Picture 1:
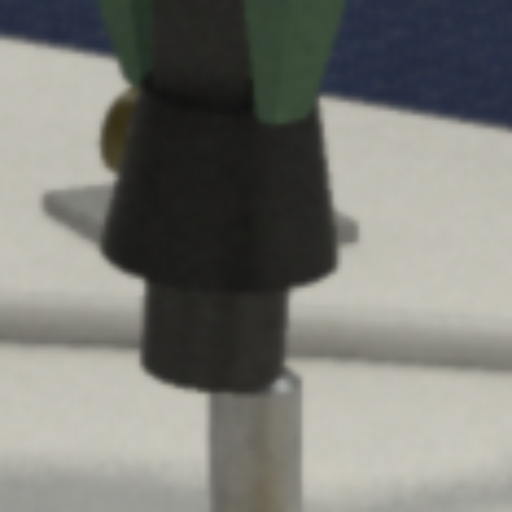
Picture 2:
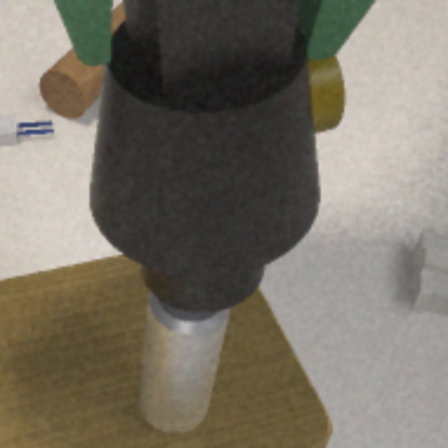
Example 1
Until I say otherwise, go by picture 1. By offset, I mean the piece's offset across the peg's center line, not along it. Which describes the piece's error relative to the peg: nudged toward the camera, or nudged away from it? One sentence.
It's nudged toward the camera.
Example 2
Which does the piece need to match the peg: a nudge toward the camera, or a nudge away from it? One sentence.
It needs a nudge away from the camera.
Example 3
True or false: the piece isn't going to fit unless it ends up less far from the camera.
False
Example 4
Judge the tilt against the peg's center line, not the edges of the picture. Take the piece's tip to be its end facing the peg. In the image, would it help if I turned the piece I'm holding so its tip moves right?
Yes
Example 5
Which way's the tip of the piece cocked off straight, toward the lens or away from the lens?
Away
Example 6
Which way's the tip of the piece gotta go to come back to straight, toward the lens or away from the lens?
Toward
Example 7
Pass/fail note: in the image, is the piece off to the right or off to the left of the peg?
Off to the left
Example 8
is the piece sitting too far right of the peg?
no
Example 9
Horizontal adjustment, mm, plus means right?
4.9 mm
